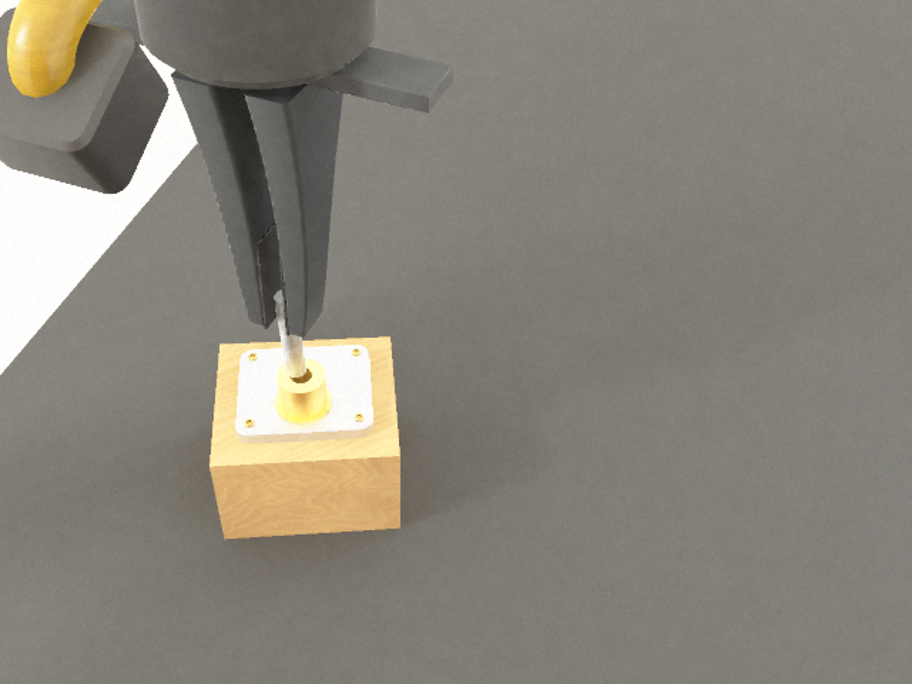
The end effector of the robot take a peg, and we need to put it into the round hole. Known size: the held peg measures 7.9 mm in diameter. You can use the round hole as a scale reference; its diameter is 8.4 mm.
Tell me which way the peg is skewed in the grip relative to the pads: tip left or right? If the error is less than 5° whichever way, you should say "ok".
ok

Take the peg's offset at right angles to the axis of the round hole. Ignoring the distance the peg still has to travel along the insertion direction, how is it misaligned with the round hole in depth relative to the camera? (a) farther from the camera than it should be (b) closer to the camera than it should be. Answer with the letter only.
a

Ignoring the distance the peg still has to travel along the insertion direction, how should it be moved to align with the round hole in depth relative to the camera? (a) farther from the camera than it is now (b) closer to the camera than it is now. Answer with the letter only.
b

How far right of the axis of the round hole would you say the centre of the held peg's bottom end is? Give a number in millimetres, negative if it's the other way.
-1.6

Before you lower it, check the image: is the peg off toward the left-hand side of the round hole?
Yes

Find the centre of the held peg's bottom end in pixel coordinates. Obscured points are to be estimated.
(296, 370)

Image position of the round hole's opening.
(300, 375)

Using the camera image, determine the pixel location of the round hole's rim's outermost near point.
(301, 382)

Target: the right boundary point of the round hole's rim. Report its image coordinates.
(311, 374)

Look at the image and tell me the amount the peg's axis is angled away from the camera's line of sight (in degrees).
45.9°

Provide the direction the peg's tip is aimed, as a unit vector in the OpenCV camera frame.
[0.01, 0.73, 0.69]

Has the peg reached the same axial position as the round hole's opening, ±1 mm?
Yes

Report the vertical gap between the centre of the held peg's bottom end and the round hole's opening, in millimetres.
0.4 mm

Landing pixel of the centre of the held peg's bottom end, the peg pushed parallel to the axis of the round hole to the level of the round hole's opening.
(296, 371)
